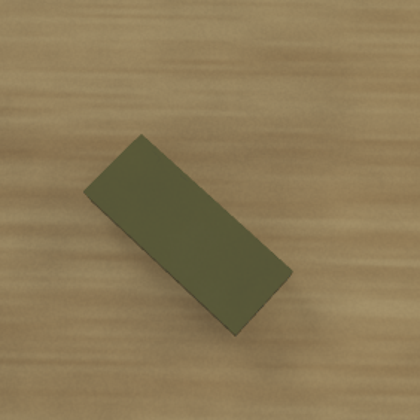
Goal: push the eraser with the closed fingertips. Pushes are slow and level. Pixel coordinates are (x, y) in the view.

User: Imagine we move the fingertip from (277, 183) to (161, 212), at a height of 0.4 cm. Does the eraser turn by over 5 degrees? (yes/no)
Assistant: yes
